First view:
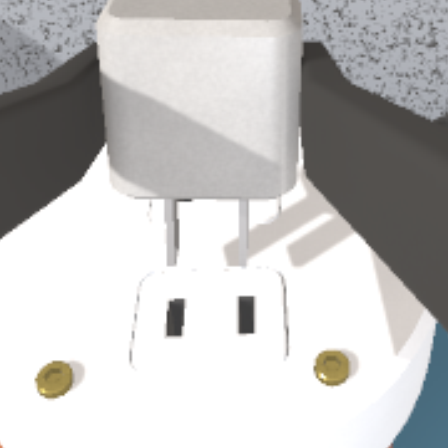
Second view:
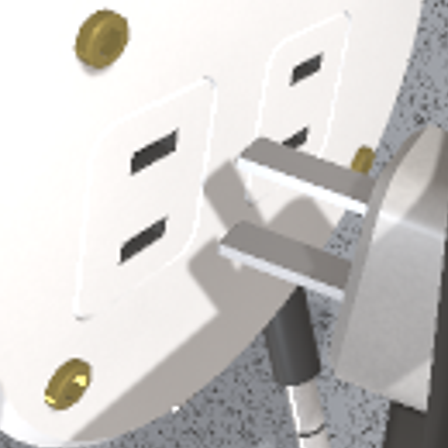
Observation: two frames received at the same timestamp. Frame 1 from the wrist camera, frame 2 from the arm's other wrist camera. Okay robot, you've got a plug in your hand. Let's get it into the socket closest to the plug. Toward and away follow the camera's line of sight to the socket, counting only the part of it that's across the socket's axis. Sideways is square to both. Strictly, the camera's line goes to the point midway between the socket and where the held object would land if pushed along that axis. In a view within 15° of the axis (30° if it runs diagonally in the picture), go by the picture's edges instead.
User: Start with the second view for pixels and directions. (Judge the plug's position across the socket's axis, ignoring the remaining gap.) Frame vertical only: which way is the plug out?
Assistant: Toward the top

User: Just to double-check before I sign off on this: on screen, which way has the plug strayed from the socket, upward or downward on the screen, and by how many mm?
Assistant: Upward, 5 mm

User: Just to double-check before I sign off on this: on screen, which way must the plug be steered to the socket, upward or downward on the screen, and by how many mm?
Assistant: Downward, 5 mm

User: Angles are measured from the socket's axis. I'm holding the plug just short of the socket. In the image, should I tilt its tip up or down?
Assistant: Up

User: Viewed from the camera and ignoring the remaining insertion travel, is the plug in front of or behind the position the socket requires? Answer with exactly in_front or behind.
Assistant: behind

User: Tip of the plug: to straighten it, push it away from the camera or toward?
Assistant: Away

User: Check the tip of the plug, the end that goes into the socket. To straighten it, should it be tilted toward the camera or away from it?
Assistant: Away from it
